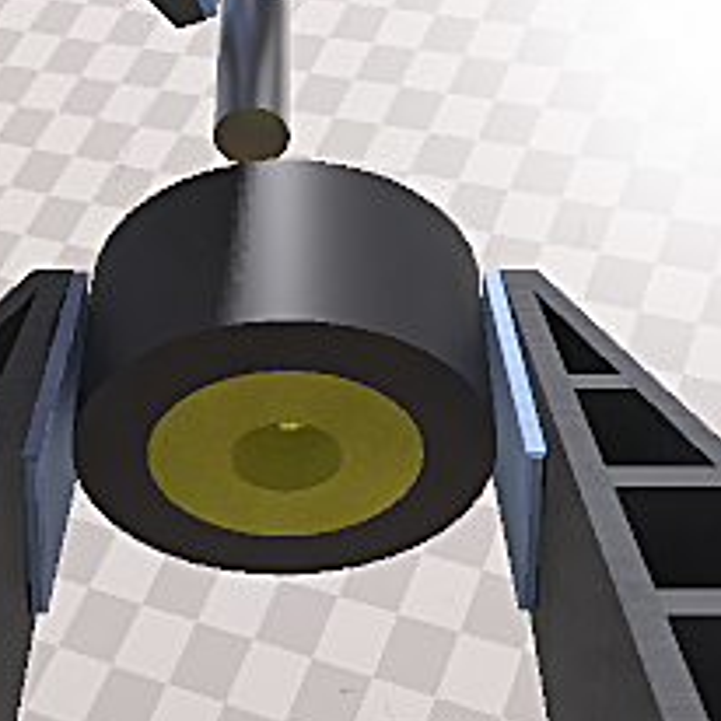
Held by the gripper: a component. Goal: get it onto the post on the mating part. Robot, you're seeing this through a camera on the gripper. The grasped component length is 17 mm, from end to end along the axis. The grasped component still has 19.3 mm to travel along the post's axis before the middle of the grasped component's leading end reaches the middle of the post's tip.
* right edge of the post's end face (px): (290,137)
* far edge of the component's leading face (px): (283,408)
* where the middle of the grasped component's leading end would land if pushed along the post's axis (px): (287,146)
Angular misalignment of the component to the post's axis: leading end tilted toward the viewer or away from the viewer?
toward
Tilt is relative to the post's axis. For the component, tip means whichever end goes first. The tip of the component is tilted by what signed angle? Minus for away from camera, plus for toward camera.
+4°
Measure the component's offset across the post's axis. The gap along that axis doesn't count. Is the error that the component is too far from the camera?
Yes
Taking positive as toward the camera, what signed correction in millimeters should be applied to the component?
+1.1 mm
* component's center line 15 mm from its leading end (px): (286,432)
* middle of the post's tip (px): (251,137)
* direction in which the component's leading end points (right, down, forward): [-0.03, -0.63, 0.77]
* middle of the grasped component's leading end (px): (287,289)
